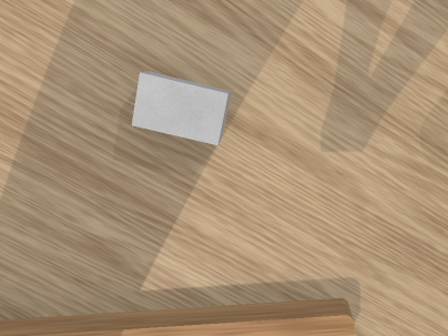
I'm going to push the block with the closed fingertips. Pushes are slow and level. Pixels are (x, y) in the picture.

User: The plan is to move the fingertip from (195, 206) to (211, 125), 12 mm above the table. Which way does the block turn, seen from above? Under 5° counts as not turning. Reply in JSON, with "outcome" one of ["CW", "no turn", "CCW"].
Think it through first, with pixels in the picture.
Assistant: In the picture, it goes mostly up.
The center of mass is at (182, 107).
The push's line passes right of the center of mass.
Pushing up, right of the center of mass, turns it counterclockwise.
Answer: {"outcome": "CCW"}
